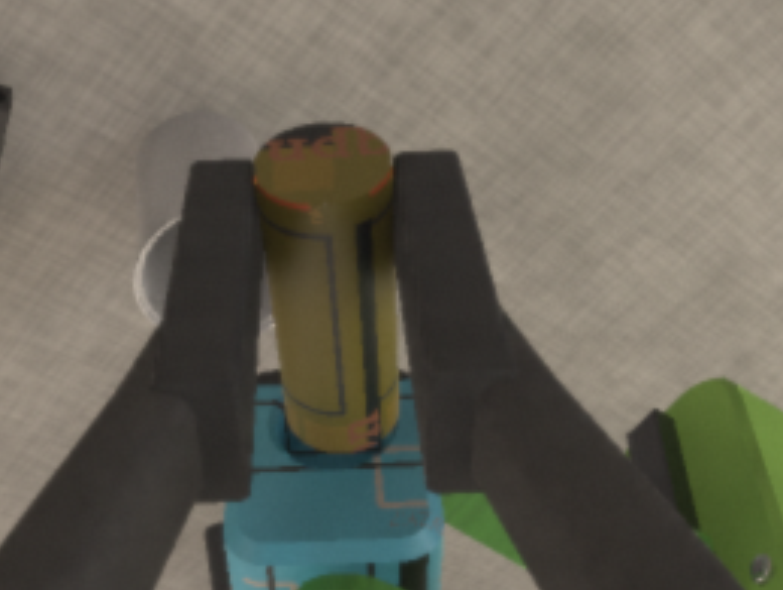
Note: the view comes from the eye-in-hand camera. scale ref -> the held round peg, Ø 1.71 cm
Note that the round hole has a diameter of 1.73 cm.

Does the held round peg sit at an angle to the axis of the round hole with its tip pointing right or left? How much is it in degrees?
right, 2°
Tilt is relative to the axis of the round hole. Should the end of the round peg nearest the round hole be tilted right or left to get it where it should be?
left
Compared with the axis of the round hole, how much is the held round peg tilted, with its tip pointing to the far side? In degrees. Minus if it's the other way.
5
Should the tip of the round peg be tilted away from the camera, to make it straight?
No
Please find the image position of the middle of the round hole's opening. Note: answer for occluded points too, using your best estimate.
(332, 420)
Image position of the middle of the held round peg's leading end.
(342, 406)
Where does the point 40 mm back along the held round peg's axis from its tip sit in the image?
(325, 197)
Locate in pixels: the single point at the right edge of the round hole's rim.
(389, 418)
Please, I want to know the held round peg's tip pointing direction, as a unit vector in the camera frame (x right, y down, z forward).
[0.07, 0.78, 0.62]
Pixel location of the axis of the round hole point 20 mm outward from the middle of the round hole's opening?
(328, 320)
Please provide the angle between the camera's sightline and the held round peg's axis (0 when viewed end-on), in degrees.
40°
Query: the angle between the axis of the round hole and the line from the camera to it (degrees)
44°
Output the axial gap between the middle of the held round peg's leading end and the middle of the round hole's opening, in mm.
3.7 mm
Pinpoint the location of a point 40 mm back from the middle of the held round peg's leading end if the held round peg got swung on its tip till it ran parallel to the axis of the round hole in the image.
(334, 182)
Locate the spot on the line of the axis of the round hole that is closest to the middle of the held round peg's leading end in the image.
(331, 402)
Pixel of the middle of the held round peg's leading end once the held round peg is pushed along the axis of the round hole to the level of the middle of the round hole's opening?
(343, 424)
